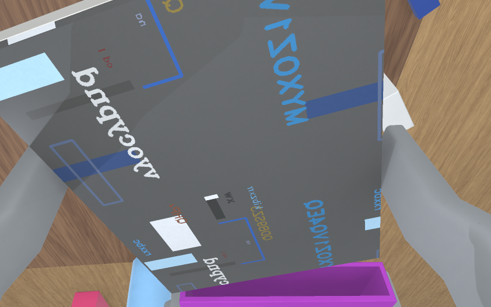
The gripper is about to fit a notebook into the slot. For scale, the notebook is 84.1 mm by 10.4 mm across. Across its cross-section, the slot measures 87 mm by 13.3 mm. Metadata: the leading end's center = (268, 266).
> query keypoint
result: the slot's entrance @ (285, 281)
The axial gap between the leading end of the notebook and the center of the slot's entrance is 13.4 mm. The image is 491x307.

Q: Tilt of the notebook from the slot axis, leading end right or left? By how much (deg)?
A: 16° right

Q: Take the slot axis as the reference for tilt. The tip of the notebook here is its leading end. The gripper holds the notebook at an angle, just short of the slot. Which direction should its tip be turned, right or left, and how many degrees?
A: Left, 16 degrees

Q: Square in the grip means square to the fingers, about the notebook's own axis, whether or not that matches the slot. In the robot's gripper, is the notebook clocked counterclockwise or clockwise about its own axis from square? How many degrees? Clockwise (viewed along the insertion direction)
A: 0°

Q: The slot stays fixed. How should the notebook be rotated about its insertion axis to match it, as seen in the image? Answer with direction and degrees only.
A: clockwise 2 degrees

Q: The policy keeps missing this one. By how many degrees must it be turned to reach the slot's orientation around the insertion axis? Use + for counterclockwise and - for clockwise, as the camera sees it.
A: -2°

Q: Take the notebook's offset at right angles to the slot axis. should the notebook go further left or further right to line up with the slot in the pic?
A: further right

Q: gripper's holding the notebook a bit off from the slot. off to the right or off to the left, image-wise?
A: to the left
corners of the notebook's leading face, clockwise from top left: (175, 273), (369, 238), (377, 257), (173, 292)
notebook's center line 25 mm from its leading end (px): (253, 232)
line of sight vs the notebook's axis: 30°
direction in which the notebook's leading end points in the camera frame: [0.30, 0.69, 0.65]
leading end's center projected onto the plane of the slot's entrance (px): (265, 280)
